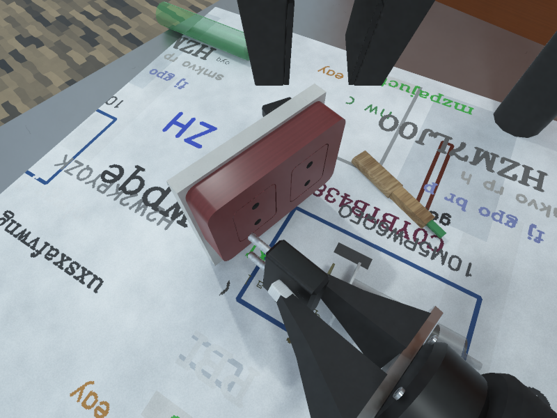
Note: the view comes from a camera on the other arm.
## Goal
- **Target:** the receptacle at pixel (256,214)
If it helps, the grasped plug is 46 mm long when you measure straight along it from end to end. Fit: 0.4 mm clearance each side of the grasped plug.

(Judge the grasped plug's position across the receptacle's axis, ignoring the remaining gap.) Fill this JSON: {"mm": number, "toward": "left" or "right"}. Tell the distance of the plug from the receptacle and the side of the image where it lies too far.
{"mm": 14.5, "toward": "left"}
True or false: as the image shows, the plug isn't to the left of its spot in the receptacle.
False
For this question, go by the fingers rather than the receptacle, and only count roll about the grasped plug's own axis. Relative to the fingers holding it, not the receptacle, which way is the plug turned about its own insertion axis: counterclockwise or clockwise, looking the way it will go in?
Counterclockwise
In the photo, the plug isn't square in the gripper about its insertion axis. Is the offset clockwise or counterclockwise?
Counterclockwise
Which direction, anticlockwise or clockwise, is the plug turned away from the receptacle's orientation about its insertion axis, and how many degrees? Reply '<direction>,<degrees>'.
clockwise,9.6
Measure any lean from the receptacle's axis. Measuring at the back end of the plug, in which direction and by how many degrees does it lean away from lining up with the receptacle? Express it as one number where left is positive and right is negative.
-6.6°
